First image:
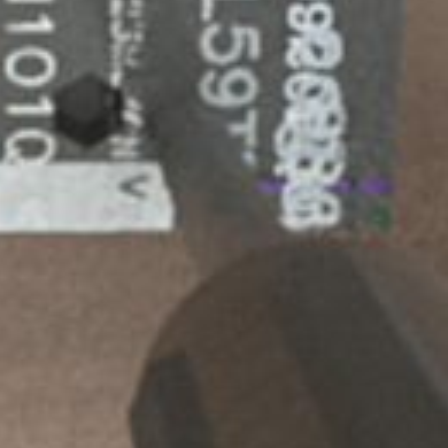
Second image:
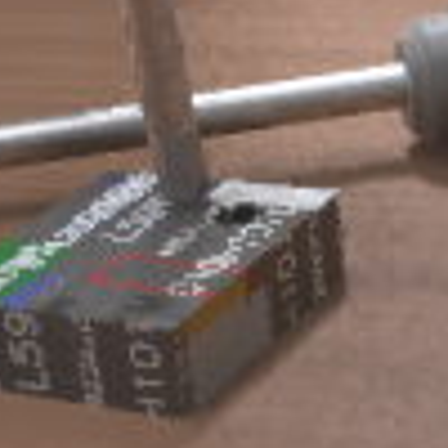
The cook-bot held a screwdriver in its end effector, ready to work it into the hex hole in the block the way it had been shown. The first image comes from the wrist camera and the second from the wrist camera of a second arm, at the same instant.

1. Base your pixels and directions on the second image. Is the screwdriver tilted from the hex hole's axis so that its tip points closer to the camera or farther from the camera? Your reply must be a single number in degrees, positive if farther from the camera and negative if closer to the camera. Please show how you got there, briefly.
If it were straight, the screwdriver would be seen about 69° from end-on
It's seen about 65° from end-on
Its rear end leans 69 - 65 = 4° closer to the camera, so its tip points farther from the camera
Final answer: 4

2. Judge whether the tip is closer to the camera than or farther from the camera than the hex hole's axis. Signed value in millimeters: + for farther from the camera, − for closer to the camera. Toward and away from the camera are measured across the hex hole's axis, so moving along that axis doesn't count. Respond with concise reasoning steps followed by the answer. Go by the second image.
The second image: tip at (186,195), hex hole at (236,215)
The first image: tip at (188,136), hex hole at (88,111)
Let g be the gap along the axis, d the offset away from the second image's camera, and s the offset to the right in the second image
s ≈ -6.5 mm
In the second image it looks 3.6 mm out along the axis: 0.93 g + 0.37 d = 3.6
In the first image it looks 3.4 mm out along the axis: 0.28 g + 0.87 d + 0.4 s = 3.4
Solving: g = 1.3 mm, d = 6.5 mm
Final answer: 6.5

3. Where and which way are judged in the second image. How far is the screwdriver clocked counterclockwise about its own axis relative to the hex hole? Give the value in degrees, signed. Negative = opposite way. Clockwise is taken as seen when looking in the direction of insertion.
1

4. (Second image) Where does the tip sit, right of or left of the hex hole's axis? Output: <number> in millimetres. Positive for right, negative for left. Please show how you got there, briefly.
Tip at (186,195), hex hole at (236,215)
Gap along the axis ≈ 1.3 mm
Pushed straight in, it lands at (187,204)
Its miss has a component of 47.6 px left
Scale that way ≈ 7.33 px/mm
Offset = 47.6 / 7.33 = 6.5 mm
Final answer: -6.5

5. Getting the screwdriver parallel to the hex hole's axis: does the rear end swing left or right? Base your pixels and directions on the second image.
Right
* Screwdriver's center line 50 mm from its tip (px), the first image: (257,283)
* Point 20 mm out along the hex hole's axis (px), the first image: (97,179)
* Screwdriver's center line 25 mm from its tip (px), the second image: (151,24)
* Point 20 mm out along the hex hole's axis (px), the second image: (219,73)
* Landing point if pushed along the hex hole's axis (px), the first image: (187,132)

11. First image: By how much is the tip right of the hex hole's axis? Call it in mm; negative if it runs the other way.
8.3

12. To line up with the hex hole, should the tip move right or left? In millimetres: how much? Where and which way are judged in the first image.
Left, 8.3 mm

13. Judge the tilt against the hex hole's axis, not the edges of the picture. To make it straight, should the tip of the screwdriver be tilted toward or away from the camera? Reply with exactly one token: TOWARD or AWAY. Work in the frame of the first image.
TOWARD

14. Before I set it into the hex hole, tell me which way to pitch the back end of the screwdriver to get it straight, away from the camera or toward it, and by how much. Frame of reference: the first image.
Away from the camera by 5°
